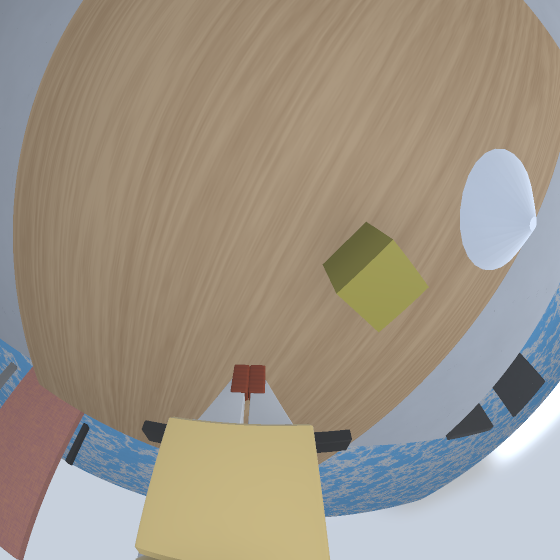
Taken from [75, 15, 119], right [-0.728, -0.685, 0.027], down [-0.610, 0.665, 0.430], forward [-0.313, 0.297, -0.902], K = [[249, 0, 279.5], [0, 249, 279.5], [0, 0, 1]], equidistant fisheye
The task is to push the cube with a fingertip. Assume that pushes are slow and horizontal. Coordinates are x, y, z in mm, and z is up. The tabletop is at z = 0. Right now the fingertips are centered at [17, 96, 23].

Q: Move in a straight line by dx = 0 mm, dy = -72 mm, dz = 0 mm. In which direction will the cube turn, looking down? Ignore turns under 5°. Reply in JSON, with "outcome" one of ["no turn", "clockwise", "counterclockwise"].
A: {"outcome": "clockwise"}
